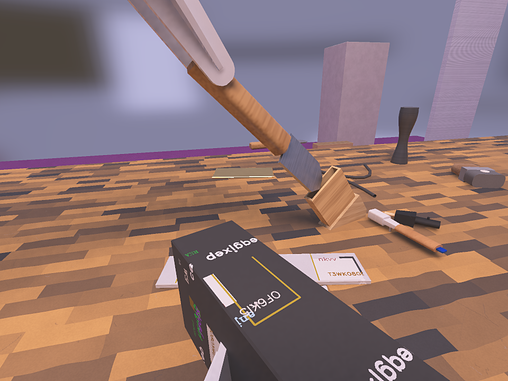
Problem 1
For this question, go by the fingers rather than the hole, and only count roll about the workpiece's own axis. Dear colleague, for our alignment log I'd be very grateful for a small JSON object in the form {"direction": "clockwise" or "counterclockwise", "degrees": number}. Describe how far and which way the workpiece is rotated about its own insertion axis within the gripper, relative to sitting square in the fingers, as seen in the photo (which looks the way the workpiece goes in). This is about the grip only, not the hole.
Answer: {"direction": "counterclockwise", "degrees": 29.4}

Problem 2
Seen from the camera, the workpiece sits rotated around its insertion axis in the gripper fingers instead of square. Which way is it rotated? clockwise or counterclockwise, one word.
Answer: counterclockwise

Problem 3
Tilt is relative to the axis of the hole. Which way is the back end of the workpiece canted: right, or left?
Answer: It's canted left.

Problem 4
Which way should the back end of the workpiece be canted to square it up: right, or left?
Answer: It should be canted right.

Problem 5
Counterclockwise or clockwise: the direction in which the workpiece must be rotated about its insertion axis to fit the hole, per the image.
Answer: clockwise

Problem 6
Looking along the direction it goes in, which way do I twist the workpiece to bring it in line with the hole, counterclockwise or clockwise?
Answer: Twist it 28.8° clockwise.

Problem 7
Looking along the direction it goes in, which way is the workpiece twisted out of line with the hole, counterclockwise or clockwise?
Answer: It's twisted 28.8° counterclockwise out of line.

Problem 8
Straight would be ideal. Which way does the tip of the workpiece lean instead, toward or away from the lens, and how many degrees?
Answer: Toward the lens, 4.8°

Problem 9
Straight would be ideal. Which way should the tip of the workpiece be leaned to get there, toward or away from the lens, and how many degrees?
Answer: Away from the lens, 4.8°

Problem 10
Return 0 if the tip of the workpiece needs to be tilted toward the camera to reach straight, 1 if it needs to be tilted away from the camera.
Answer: 1

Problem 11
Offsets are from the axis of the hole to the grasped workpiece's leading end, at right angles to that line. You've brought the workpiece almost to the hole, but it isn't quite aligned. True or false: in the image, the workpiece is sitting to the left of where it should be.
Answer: True

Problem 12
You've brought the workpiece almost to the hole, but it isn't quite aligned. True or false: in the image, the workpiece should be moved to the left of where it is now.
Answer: False

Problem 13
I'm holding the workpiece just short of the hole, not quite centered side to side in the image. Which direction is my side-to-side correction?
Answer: Rightward.
